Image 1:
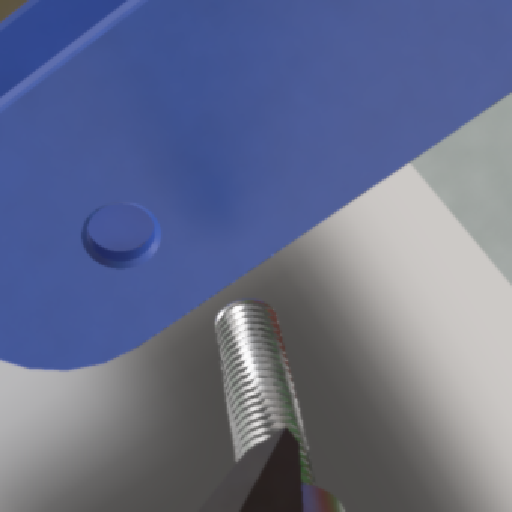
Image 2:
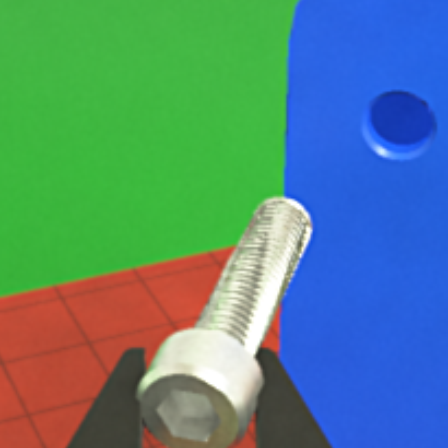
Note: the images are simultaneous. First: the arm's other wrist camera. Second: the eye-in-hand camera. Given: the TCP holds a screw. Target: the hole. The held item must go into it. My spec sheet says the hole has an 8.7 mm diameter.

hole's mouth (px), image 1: (121, 235)
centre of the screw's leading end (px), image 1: (246, 323)
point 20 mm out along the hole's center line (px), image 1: (126, 328)
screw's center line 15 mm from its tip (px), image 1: (261, 402)
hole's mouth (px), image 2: (398, 125)
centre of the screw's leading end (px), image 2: (282, 223)
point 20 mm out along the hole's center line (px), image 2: (375, 196)
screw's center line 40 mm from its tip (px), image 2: (195, 403)
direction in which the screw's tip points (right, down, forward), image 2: [0.27, -0.53, 0.81]
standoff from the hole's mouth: 14.1 mm
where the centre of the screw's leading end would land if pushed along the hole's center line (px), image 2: (304, 173)
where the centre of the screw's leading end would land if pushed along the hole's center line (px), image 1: (235, 260)
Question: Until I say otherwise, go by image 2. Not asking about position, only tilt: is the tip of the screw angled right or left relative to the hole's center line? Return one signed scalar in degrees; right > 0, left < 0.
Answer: 1.3
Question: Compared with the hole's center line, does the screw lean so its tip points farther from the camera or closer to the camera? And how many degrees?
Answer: closer, 0.4 degrees
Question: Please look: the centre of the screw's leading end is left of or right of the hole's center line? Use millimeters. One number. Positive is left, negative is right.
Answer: 9.6
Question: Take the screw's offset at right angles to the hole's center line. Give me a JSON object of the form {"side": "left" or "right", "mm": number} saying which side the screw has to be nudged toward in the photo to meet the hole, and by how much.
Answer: {"side": "right", "mm": 9.6}
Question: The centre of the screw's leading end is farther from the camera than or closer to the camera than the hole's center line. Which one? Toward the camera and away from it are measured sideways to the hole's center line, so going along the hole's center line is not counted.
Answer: farther
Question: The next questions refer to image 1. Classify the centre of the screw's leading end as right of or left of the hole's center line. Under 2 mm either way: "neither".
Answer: right
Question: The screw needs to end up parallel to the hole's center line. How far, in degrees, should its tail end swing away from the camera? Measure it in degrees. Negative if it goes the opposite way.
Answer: -1.1
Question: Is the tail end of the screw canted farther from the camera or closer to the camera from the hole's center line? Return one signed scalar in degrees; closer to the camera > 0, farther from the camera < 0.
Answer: -1.1
